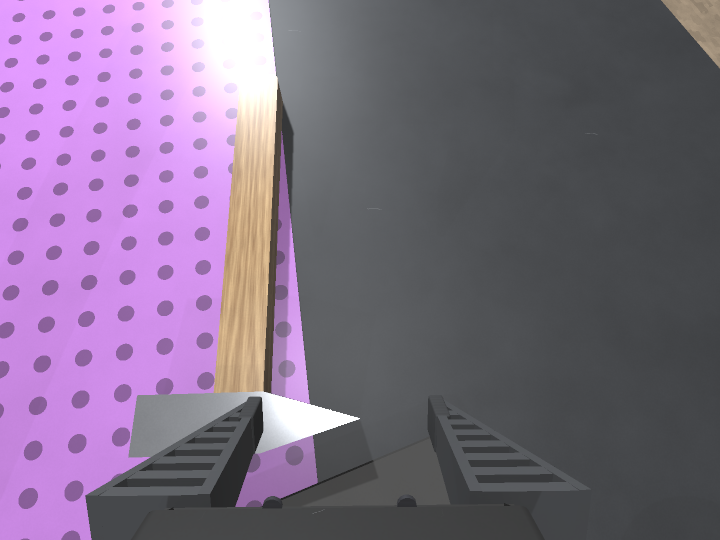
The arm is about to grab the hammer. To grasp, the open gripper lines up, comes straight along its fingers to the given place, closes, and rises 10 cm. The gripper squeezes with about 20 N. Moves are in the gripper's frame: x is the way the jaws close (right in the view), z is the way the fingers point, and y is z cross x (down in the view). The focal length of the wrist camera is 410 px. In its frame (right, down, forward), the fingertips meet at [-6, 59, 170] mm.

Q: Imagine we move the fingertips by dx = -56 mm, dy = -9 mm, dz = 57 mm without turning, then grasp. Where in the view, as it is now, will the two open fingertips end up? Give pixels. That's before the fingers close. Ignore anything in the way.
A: [182, 343] and [308, 342]

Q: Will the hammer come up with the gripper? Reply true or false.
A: true
